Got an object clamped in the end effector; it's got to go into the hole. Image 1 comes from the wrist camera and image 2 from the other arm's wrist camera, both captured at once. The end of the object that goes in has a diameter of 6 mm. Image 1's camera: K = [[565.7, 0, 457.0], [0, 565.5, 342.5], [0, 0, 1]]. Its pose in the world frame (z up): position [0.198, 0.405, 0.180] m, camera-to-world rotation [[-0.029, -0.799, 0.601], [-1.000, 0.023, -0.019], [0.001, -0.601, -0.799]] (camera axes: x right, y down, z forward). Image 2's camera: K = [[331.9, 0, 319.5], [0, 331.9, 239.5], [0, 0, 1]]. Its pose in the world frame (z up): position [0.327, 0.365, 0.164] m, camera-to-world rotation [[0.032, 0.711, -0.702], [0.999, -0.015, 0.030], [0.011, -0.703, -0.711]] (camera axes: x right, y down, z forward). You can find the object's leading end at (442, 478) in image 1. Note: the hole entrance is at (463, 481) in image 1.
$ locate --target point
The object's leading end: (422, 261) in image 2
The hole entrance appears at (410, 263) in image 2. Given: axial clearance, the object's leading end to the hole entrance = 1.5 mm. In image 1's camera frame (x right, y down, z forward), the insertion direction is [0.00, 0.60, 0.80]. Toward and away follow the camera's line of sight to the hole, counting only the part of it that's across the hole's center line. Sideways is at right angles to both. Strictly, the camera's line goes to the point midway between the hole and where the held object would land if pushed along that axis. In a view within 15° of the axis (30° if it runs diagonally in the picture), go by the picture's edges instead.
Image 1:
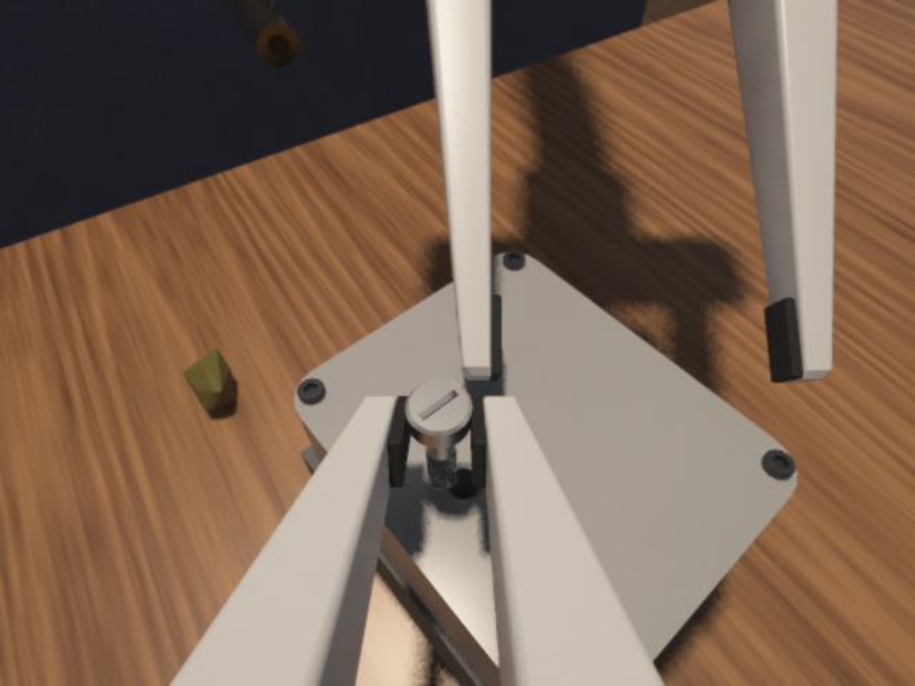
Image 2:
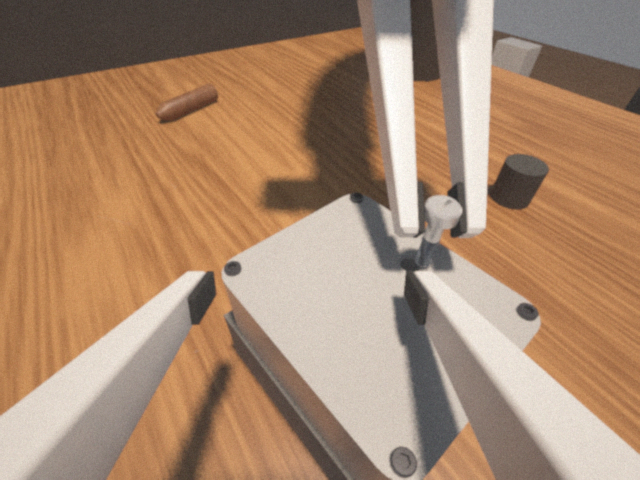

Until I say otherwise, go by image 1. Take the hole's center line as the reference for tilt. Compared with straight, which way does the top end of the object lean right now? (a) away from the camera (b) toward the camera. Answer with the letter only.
a
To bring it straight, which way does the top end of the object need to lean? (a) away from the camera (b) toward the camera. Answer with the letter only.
b
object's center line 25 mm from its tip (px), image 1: (439, 414)
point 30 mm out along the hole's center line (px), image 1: (465, 408)
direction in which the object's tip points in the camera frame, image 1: [0.00, 0.63, 0.78]
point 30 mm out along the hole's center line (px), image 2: (429, 201)
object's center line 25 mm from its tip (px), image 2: (441, 212)
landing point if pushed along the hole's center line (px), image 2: (421, 263)
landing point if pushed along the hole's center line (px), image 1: (442, 481)
